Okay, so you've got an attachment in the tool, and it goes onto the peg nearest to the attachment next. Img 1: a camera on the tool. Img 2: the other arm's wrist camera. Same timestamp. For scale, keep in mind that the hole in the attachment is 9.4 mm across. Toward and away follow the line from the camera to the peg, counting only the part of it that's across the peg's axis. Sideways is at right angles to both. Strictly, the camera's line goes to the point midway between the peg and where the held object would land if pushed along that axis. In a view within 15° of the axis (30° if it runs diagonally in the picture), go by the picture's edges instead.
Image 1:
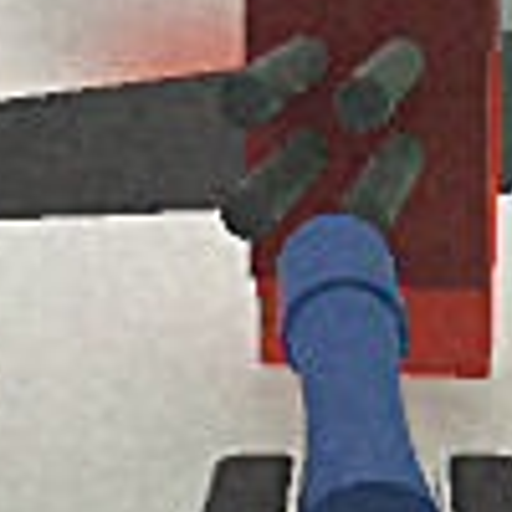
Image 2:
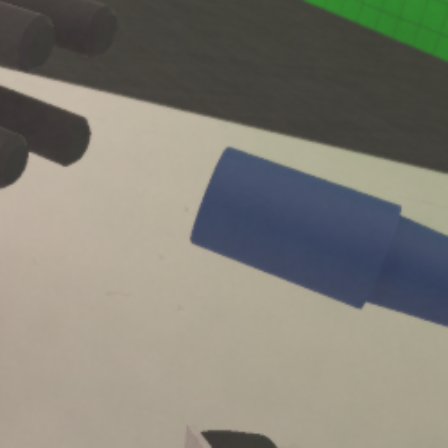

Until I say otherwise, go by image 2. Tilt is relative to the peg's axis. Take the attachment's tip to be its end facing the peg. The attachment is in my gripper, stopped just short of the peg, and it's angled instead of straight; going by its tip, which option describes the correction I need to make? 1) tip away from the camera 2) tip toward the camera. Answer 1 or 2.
1

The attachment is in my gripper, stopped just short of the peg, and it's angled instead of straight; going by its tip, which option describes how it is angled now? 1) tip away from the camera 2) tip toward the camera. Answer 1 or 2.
2

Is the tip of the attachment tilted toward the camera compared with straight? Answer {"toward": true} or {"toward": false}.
{"toward": true}
